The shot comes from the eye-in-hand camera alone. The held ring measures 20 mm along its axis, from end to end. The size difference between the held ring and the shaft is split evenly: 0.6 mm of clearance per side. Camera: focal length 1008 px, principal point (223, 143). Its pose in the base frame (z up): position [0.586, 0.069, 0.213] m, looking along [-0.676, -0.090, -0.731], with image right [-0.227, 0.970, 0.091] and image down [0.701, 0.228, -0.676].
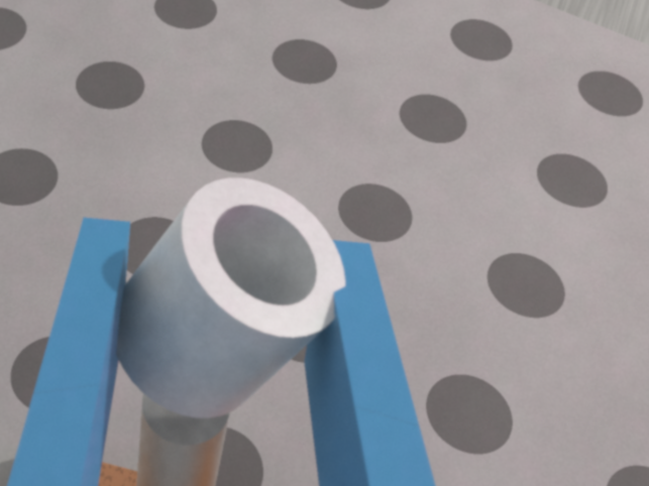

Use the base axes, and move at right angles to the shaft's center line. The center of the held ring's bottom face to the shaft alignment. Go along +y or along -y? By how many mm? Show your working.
Move right ≈ 1.0 mm, along [-0.14, 0.99, 0.00]
Move farther from the camera ≈ -0.7 mm, along [-0.99, -0.14, 0.00]
y: 1.0 × 0.99 + -0.7 × -0.14 = 1.1 mm
Final answer: +y, 1.1 mm
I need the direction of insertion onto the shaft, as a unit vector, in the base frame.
[0.00, 0.00, -1.00]
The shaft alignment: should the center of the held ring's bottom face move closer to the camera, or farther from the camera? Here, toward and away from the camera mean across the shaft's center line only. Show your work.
Lower end at (186, 340), shaft at (186, 403)
Gap along the axis ≈ 14.2 mm
Pushed straight on, it lands at (179, 398)
Its miss has a component of 4.5 px farther from the camera
Scale that way ≈ 6.9 px/mm
Offset = 4.5 / 6.9 = 0.7 mm
Final answer: closer
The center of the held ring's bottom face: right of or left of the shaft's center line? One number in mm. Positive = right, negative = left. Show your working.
Lower end at (186, 340), shaft at (186, 403)
Gap along the axis ≈ 14.2 mm
Pushed straight on, it lands at (179, 398)
Its miss has a component of 7.4 px left
Scale that way ≈ 7.61 px/mm
Offset = 7.4 / 7.61 = 1.0 mm
Final answer: -1.0
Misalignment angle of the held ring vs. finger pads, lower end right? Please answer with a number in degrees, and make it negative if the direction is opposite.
-22
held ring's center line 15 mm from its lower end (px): (244, 277)
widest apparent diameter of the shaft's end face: 88 px
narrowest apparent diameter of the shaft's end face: 80 px
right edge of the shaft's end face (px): (230, 409)
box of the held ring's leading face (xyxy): [109, 269, 259, 418]
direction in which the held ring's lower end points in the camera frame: [-0.45, 0.60, 0.66]
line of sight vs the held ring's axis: 39°
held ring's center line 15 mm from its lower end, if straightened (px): (195, 268)
